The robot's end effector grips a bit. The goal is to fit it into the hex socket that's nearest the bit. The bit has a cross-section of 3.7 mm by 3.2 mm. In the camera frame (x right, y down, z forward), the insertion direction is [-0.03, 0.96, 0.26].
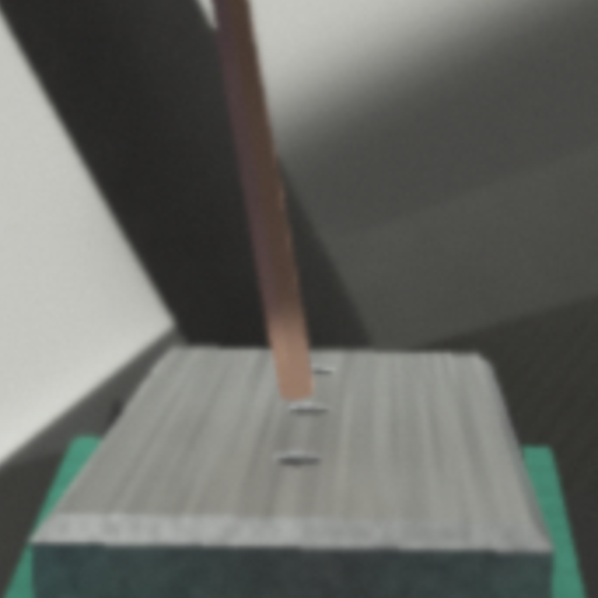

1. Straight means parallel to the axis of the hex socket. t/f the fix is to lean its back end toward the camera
false

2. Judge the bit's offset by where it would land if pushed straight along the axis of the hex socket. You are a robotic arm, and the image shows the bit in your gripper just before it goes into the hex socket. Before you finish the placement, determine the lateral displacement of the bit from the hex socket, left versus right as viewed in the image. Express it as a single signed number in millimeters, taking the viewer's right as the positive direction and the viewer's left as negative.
-1 mm
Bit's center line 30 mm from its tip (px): (245, 87)
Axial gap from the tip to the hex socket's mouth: 0.002 m
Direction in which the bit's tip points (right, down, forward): [0.12, 0.90, 0.43]
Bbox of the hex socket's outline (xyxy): [289, 403, 326, 413]
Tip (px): (298, 394)
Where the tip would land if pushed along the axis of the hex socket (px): (297, 417)
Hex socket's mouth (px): (307, 408)
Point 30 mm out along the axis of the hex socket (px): (310, 103)
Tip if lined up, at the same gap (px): (308, 385)

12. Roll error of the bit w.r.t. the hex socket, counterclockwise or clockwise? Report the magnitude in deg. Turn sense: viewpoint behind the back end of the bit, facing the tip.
Can't tell exactly from this view: probably between 17.0° clockwise and 26.0° counterclockwise. A closer look or another angle would help.

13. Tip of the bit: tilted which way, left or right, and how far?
9.2° to the right

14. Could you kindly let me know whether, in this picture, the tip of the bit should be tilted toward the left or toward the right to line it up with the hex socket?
The tip should be tilted toward the left.
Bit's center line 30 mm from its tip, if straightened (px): (299, 78)

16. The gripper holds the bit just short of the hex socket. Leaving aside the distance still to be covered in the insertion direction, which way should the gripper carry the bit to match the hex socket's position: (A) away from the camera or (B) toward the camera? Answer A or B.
A

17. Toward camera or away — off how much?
4 mm toward the camera.
